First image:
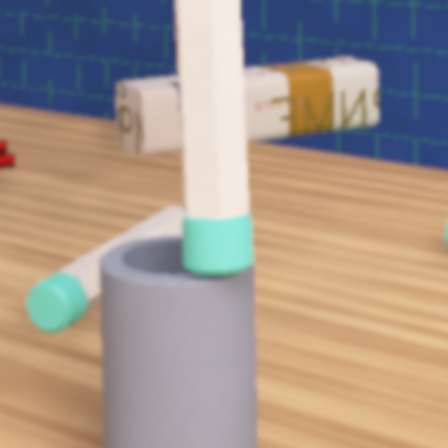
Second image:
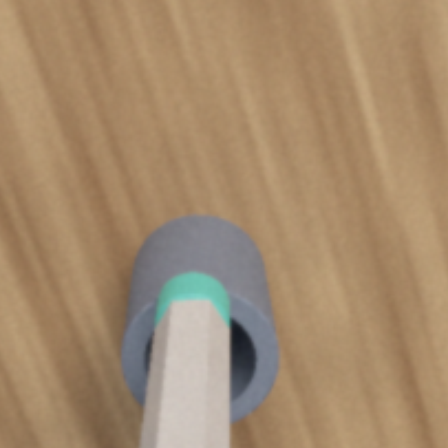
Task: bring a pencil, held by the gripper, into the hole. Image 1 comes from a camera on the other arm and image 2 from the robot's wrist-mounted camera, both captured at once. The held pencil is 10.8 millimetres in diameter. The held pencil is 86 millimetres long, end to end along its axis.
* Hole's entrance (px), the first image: (176, 257)
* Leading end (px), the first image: (218, 268)
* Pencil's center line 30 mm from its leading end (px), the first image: (210, 72)
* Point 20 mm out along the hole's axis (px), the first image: (173, 132)
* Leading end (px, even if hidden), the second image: (193, 302)
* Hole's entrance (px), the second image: (200, 361)
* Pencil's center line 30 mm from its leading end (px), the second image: (186, 410)
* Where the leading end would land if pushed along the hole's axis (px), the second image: (193, 300)
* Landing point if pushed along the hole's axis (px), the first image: (218, 272)
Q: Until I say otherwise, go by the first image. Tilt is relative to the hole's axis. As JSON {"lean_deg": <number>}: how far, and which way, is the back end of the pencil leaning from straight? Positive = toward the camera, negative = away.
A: {"lean_deg": -5}
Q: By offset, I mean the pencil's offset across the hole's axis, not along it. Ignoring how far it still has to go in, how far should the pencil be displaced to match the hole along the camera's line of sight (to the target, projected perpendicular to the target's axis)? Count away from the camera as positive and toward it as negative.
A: +7.8 mm
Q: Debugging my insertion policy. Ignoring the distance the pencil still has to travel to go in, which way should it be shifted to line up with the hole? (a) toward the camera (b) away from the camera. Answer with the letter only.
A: b
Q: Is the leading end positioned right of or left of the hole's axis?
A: Right
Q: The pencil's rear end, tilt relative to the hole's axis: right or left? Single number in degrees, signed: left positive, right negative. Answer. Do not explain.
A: 1
